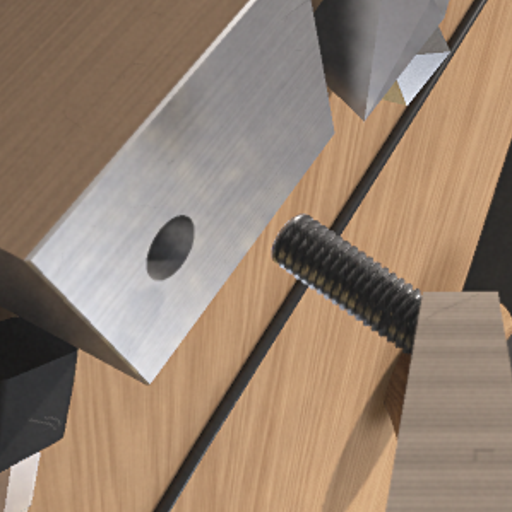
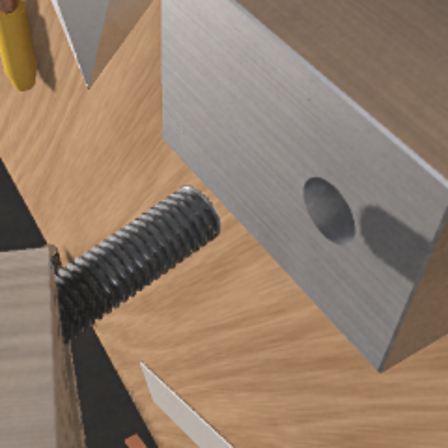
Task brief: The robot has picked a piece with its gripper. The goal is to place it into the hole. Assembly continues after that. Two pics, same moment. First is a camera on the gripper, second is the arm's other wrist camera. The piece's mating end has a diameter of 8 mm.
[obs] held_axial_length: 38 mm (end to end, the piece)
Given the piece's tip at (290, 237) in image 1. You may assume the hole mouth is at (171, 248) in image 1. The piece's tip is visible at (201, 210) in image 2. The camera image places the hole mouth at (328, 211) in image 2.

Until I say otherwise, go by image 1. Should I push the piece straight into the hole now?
Not yet. Swing the piece's tail end 8.0° up in the image and 2.1° away from the camera, pivoting on its tip. Shift the piece 8.2 mm down in the image and 3.0 mm towards the camera. Then guide it straight in.
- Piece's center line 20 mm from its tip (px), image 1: (410, 320)
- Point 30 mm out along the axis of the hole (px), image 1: (370, 348)
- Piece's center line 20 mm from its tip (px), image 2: (77, 297)
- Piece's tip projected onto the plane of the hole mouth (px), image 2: (283, 167)
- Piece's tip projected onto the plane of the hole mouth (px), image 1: (210, 198)
